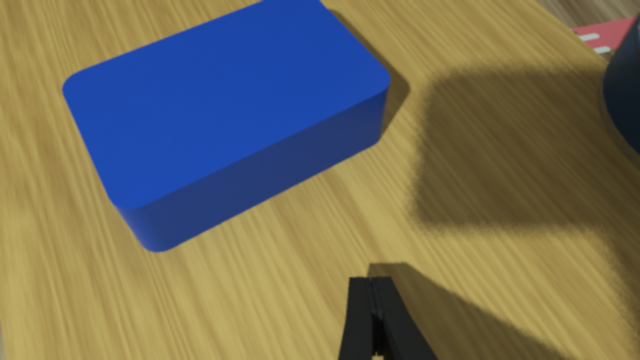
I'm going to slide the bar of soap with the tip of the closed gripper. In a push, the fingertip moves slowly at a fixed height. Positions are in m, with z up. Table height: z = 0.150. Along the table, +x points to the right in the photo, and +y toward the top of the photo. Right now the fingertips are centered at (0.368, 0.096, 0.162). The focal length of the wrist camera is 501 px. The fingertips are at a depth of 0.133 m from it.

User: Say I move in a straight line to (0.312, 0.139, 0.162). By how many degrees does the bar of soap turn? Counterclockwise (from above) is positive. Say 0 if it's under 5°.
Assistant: -22

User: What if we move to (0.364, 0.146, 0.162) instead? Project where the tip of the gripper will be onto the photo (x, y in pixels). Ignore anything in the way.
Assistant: (348, 147)

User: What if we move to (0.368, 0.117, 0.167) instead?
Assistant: (366, 220)
